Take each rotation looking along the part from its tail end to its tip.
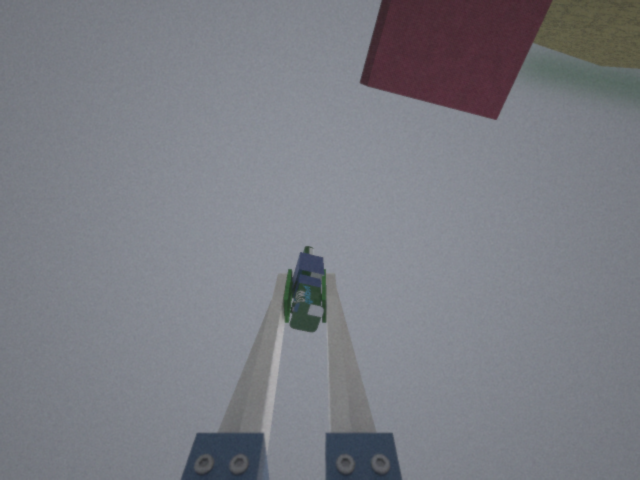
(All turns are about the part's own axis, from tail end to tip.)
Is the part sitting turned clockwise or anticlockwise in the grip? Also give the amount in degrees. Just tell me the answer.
Clockwise, 16°
